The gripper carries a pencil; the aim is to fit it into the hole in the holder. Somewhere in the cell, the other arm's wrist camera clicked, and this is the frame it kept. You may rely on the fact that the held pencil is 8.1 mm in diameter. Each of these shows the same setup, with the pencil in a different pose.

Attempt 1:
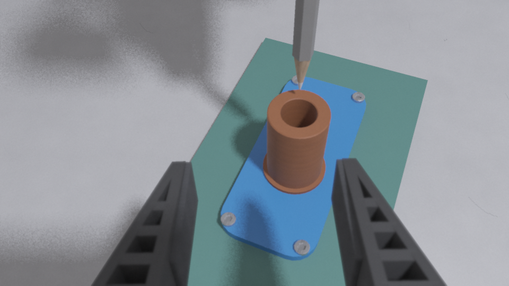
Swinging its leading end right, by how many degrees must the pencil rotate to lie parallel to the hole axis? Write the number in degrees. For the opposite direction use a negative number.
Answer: 0
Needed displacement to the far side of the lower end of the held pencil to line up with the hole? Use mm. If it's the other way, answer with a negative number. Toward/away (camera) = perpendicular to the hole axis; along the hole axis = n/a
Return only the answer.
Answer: -8.5
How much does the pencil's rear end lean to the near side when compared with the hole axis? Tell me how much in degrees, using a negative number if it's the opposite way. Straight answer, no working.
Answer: 1
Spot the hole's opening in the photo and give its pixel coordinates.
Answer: (299, 112)
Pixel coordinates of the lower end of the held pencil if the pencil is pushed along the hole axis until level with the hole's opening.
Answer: (299, 96)

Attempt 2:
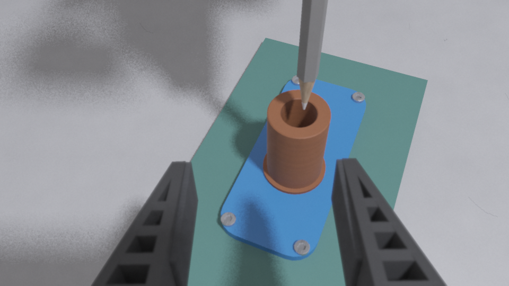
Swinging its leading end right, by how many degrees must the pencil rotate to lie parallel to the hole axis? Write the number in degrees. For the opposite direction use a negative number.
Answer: 0
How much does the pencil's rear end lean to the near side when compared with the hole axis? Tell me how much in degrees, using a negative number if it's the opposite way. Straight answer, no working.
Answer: 0
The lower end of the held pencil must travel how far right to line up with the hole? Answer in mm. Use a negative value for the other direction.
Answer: -1.9
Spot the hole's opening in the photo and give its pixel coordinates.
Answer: (299, 112)
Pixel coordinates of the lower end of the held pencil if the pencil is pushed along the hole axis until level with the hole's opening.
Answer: (303, 112)

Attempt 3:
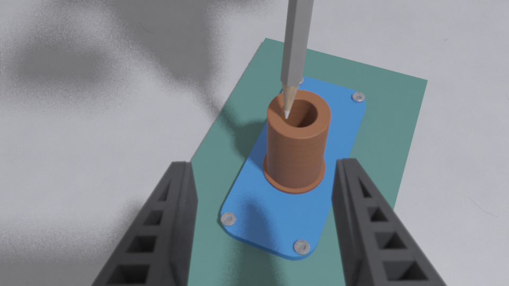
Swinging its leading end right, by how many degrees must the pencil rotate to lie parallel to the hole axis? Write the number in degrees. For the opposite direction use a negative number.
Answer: 3
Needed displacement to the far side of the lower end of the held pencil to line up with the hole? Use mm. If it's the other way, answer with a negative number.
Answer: 4.5
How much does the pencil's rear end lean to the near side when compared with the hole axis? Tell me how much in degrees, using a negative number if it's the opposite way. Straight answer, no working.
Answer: -8
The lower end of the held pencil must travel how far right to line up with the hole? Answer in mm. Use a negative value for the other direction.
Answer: 5.0
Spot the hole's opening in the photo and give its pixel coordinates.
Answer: (299, 112)
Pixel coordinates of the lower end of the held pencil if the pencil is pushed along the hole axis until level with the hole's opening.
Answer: (286, 120)

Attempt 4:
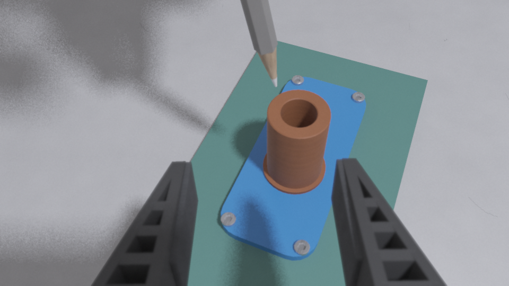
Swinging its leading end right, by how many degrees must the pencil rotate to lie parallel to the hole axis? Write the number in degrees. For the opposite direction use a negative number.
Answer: -11
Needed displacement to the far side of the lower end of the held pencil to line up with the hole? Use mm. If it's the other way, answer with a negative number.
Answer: 4.3
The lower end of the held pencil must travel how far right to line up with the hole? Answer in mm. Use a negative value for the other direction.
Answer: 9.5
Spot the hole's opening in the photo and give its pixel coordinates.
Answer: (299, 112)
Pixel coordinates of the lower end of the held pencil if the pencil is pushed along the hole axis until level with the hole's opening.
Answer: (275, 119)

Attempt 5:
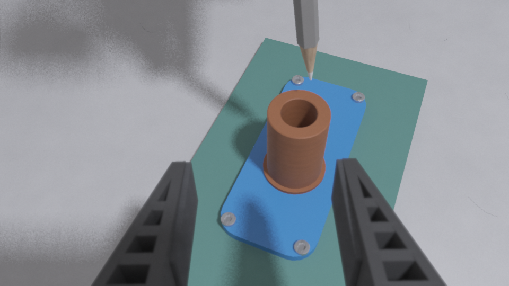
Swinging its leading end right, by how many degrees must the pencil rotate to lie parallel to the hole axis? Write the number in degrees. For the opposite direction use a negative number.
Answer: -7
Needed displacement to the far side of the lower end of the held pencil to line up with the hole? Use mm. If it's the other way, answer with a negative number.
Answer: -7.3
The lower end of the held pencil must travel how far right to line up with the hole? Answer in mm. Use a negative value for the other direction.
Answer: -3.3
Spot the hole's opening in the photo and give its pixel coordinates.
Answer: (299, 112)
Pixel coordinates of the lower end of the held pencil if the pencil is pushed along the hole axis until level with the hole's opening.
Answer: (308, 100)

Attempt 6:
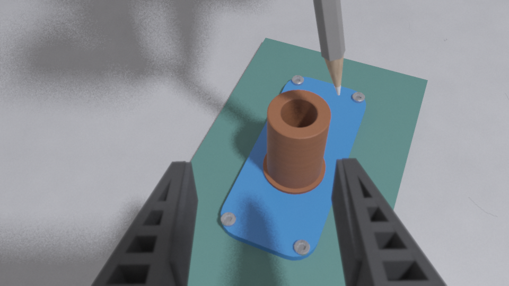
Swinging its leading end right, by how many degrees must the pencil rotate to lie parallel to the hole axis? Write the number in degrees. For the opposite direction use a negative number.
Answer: -13
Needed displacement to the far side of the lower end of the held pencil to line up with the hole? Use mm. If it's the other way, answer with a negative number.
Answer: 3.4
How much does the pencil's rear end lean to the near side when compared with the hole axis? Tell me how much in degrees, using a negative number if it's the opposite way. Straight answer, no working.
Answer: -3
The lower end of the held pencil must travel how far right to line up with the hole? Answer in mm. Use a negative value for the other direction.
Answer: -14.1
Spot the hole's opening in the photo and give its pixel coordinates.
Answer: (299, 112)
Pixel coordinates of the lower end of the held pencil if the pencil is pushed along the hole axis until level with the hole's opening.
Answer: (333, 123)
